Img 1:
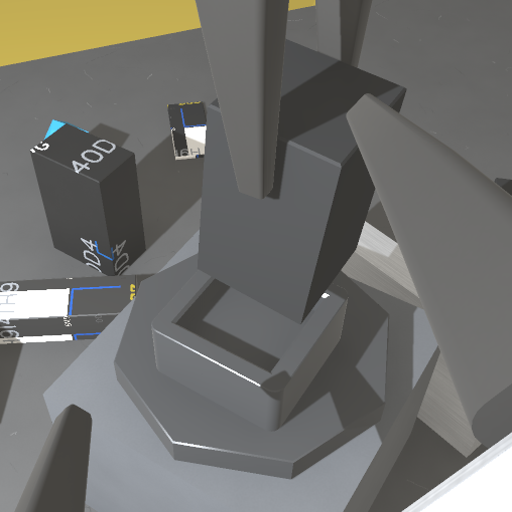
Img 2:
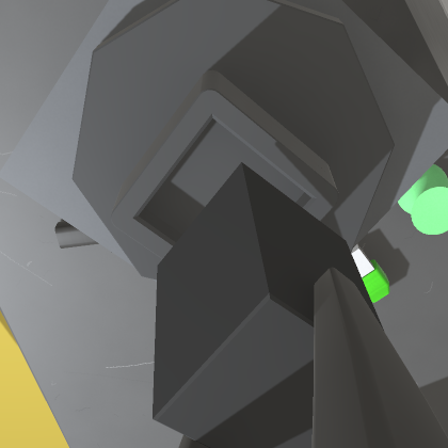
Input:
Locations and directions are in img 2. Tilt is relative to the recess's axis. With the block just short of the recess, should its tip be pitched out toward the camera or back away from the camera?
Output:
Back away from the camera
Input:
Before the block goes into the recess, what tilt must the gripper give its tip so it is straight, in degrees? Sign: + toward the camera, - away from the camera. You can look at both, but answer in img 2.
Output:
-4°
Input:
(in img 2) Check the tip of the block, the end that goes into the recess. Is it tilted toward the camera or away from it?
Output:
Toward the camera
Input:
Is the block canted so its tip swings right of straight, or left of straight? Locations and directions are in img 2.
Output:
Left
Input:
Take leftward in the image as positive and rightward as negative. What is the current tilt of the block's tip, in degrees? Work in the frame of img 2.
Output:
4°
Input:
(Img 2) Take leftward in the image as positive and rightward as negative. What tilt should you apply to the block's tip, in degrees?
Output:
-4°
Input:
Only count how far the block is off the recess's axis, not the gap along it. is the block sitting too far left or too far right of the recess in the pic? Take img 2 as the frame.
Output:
too far right
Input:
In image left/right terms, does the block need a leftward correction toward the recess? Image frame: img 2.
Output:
Yes
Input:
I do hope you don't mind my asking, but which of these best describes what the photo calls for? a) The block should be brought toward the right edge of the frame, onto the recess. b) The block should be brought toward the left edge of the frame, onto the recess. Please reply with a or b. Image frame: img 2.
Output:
b
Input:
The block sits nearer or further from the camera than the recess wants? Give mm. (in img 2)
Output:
Further, 2.8 mm.
